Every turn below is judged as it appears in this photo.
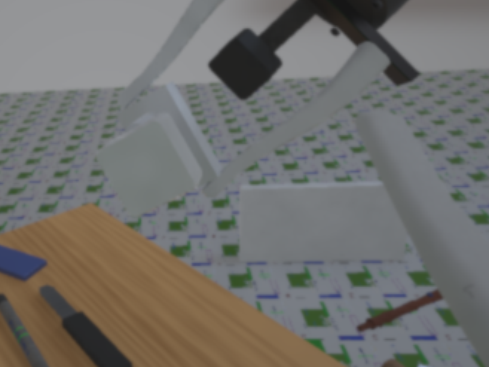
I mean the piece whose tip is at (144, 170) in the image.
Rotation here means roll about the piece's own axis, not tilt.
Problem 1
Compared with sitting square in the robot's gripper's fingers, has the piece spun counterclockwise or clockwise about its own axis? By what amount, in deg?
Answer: 15 degrees clockwise
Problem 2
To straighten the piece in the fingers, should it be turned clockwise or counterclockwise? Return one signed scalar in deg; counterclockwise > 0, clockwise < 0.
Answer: 15
